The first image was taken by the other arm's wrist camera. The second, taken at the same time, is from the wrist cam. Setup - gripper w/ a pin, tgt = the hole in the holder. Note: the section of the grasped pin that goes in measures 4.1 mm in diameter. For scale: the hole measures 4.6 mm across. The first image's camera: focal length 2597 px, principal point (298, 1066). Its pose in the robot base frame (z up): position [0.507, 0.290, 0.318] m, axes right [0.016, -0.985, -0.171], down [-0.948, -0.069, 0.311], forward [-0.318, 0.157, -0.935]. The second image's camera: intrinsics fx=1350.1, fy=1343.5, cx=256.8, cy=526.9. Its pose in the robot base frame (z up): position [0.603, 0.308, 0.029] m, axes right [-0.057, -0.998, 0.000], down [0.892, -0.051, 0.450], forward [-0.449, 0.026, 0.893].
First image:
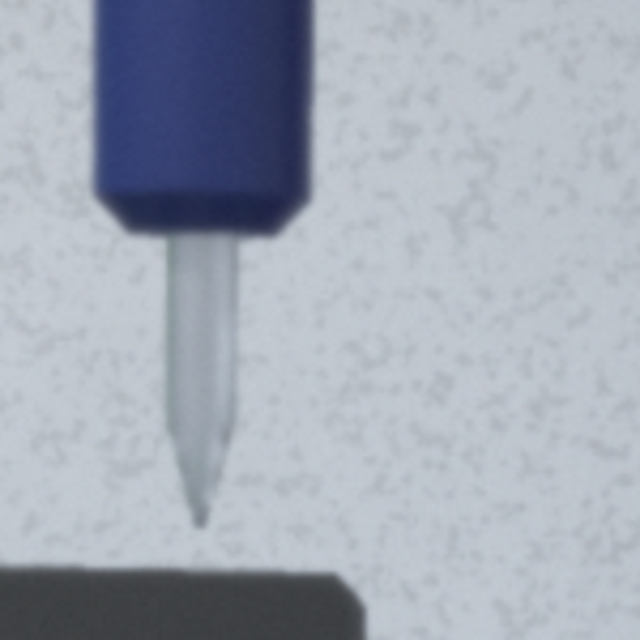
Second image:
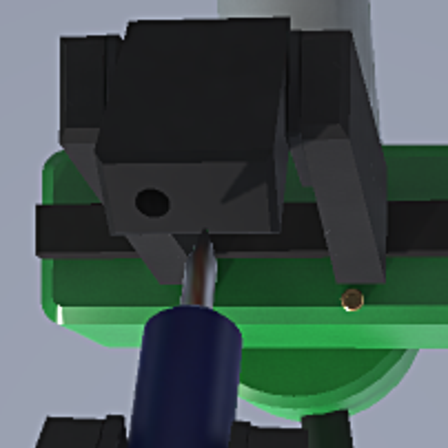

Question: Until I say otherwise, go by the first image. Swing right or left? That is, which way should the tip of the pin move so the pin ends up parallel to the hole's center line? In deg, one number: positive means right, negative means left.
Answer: -1

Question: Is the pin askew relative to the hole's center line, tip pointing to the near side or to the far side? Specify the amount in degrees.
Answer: far side, 9 deg

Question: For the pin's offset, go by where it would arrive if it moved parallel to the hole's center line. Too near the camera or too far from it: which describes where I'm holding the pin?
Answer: Too near the camera.
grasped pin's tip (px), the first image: (199, 528)
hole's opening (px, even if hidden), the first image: (85, 573)
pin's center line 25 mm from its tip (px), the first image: (203, 69)
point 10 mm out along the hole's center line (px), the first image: (88, 401)
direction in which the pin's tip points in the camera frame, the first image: [-0.02, 0.97, 0.25]
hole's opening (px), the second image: (152, 203)
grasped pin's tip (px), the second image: (205, 229)
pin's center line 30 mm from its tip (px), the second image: (184, 416)
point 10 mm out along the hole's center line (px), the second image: (142, 251)
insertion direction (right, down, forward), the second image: [0.08, -0.77, 0.63]
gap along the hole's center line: 2.5 mm
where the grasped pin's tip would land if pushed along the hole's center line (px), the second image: (207, 217)
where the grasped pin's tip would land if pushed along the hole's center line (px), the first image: (198, 572)

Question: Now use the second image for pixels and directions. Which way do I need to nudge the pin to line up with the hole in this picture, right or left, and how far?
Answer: Left, 7.4 mm

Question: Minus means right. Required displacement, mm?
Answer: 7.4 mm
